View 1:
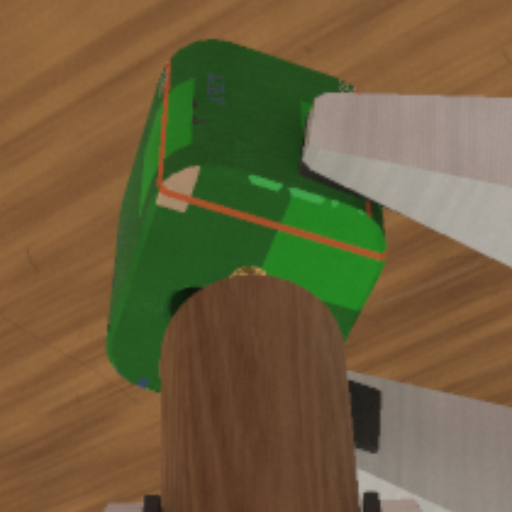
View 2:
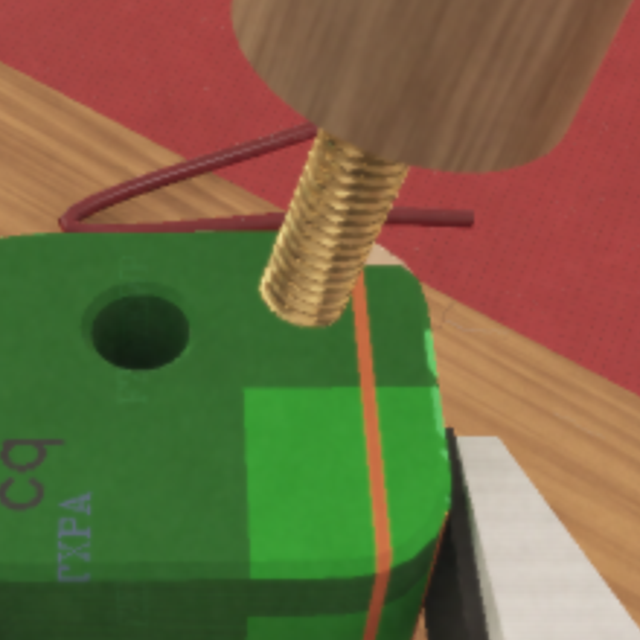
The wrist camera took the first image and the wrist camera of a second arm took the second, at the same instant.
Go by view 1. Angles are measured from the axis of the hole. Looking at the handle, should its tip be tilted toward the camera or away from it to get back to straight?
toward

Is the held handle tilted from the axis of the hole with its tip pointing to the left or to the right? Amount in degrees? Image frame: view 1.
Left, 1°

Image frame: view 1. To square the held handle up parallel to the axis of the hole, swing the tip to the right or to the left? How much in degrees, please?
Right, 1°

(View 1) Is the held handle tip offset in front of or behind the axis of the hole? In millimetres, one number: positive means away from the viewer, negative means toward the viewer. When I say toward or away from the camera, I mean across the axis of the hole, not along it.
-9.4

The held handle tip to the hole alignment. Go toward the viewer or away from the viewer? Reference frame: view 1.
Away

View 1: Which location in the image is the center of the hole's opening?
(195, 312)

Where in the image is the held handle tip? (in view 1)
(249, 287)

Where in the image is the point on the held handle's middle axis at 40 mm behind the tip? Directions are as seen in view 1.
(257, 459)

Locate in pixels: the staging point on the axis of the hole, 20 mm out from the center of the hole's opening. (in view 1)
(191, 418)

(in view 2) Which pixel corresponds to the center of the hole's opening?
(140, 325)

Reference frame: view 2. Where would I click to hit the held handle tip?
(301, 298)

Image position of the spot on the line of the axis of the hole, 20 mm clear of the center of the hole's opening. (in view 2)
(130, 106)

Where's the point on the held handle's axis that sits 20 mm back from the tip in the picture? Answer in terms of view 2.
(407, 45)

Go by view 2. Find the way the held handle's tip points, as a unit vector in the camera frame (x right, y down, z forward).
[-0.24, 0.57, 0.78]

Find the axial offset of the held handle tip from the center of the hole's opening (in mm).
6.8 mm

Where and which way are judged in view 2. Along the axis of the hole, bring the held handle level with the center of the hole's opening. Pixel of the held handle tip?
(295, 363)

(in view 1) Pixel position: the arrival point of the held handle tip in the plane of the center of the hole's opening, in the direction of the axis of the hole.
(249, 253)

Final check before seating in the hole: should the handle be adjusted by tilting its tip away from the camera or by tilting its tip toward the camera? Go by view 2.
It should be adjusted by tilting its tip 4° away from the camera.

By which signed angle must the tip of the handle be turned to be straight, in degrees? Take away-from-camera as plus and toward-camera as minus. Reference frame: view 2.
+4°

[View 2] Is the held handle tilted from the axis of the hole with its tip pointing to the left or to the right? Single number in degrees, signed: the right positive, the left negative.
-14

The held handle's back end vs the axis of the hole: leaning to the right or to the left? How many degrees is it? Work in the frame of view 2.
Right, 14°
